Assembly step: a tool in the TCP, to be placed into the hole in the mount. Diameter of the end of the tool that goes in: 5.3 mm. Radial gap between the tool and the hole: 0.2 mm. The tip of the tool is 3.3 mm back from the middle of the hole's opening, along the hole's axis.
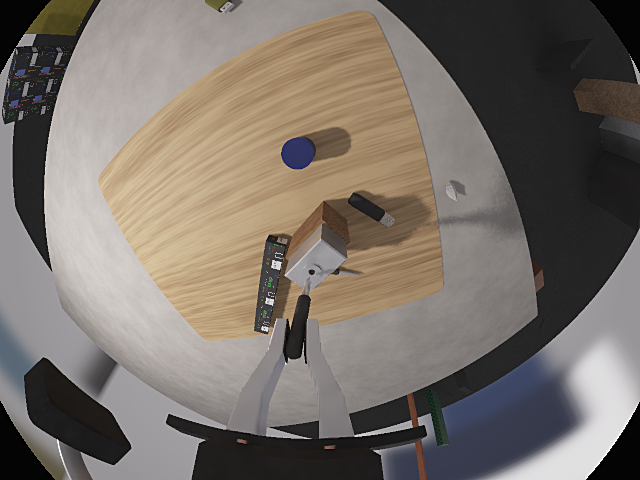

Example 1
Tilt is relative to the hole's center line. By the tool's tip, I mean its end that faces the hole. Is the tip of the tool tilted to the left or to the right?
The tip is tilted to the right.
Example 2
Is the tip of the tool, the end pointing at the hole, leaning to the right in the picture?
Yes
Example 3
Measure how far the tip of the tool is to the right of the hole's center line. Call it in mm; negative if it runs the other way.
-2
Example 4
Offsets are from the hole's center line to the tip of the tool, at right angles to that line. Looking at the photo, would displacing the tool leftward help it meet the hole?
No
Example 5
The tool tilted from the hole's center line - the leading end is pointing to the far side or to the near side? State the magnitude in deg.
Far side, 4°
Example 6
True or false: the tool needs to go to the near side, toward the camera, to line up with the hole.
True
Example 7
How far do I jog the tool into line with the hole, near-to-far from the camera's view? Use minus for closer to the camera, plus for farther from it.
-2 mm
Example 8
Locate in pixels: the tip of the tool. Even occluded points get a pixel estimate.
[309, 276]
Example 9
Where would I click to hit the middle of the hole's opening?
[312, 272]
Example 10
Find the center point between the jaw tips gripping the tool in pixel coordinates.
[297, 325]
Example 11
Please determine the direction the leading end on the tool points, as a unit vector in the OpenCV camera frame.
[0.07, -0.39, 0.92]
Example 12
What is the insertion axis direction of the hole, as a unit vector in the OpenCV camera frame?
[0.04, -0.47, 0.88]
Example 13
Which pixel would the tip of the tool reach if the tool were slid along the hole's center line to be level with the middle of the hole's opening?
[309, 274]
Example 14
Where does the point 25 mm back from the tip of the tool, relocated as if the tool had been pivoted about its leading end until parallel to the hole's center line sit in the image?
[306, 297]
